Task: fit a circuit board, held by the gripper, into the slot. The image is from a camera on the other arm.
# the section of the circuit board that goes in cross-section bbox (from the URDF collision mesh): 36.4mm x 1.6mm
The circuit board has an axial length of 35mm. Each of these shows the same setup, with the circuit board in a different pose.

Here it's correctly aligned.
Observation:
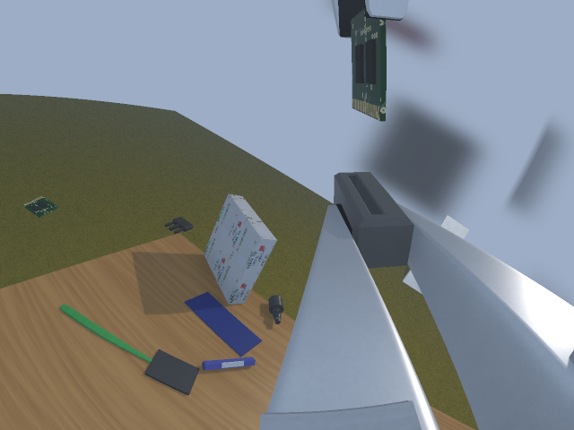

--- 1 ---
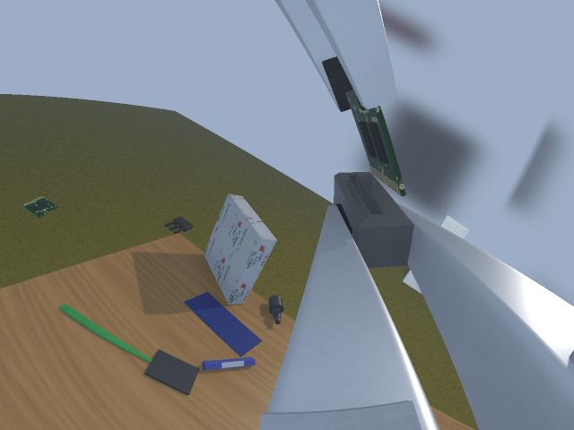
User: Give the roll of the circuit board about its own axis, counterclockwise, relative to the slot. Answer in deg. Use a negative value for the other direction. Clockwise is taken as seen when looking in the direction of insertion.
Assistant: 0
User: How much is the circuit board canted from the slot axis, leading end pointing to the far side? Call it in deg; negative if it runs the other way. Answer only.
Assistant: -1
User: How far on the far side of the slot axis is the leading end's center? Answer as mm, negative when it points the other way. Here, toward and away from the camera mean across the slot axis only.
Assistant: 3
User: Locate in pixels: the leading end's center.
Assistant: [386, 182]
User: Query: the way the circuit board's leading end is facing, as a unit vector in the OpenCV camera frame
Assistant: [0.36, 0.89, 0.29]

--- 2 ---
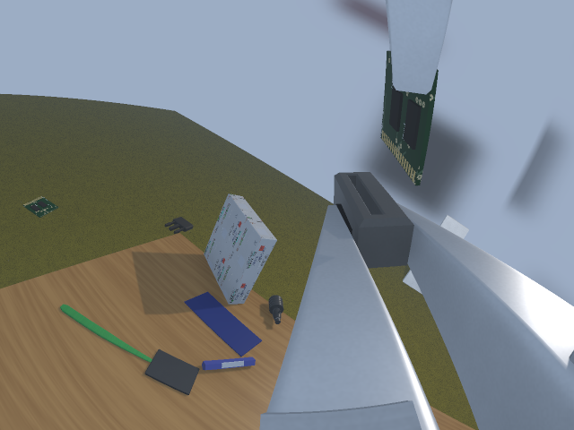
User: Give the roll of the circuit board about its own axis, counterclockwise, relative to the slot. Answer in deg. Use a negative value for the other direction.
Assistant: 1
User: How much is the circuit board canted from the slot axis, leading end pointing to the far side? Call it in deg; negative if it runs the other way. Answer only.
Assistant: 11
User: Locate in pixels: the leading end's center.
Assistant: [397, 158]
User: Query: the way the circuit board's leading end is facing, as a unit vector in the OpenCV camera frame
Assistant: [0.04, 0.80, 0.60]

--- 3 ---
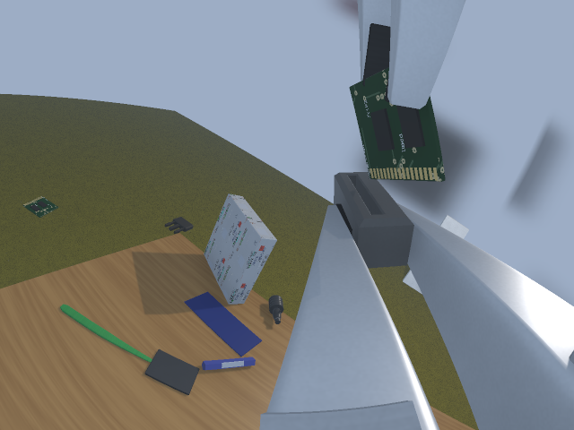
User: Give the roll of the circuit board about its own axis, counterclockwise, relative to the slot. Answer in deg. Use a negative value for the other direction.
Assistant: 20
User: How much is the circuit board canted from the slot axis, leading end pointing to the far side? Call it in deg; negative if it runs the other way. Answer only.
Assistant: -10
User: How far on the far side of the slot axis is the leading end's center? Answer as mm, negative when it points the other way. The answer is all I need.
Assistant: -7
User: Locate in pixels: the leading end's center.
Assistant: [402, 179]
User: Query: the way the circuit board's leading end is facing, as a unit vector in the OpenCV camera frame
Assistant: [0.22, 0.96, 0.19]

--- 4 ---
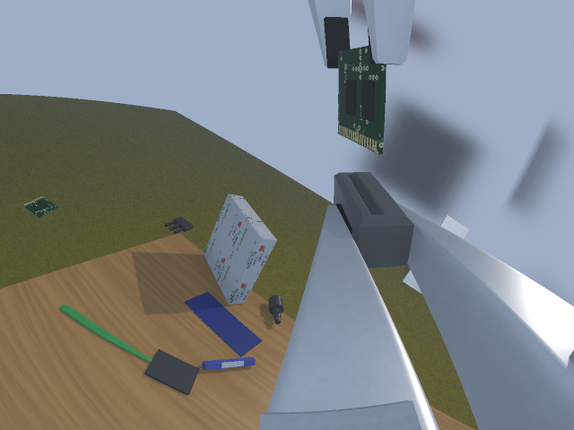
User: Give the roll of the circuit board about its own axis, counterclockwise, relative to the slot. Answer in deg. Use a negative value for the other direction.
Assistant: 11
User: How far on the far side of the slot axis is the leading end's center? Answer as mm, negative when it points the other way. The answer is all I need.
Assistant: 10
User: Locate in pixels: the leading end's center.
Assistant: [357, 142]
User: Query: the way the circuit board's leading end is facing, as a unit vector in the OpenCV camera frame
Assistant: [0.02, 0.90, 0.43]

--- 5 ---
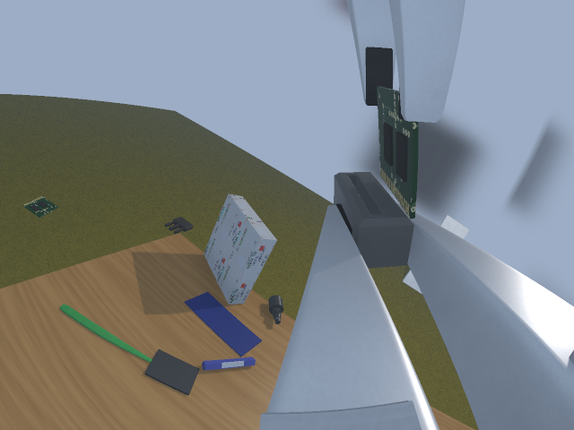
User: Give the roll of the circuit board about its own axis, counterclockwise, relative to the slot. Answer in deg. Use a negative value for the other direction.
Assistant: -2
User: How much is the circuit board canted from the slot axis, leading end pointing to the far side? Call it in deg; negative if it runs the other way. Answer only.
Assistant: 3
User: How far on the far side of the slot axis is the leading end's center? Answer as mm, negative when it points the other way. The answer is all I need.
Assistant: -2
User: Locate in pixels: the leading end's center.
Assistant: [394, 193]
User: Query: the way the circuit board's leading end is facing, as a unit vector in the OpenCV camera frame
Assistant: [0.12, 0.88, 0.45]

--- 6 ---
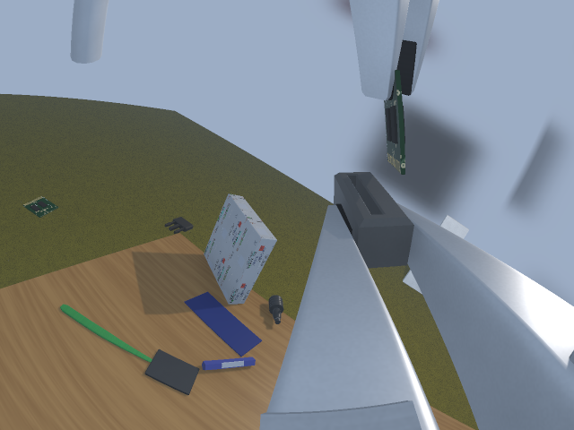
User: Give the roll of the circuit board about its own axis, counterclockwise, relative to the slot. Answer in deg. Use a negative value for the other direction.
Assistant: -11
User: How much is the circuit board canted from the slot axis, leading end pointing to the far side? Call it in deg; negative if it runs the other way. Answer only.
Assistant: -7
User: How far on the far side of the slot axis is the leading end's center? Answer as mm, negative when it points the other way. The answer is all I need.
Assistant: 16
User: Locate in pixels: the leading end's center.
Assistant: [395, 166]
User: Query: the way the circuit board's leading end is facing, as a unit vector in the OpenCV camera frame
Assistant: [0.09, 0.96, 0.28]

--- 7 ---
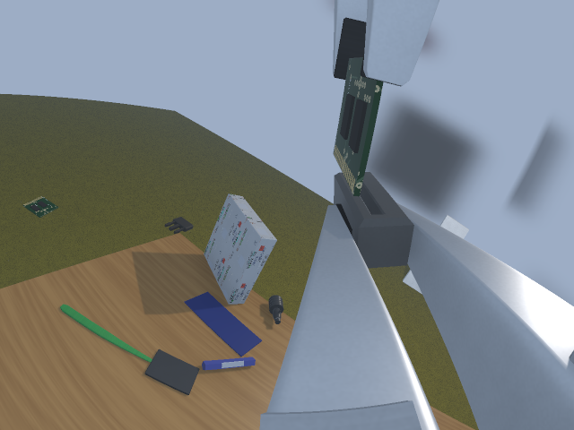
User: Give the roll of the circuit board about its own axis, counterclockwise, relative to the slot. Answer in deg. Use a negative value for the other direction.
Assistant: 0
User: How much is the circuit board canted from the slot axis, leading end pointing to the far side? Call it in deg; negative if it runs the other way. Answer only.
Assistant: 1
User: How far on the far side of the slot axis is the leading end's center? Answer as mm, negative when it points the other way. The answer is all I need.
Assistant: -12
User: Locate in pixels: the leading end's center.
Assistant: [343, 171]
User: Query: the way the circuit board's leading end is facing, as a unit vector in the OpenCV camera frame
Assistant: [-0.12, 0.88, 0.47]
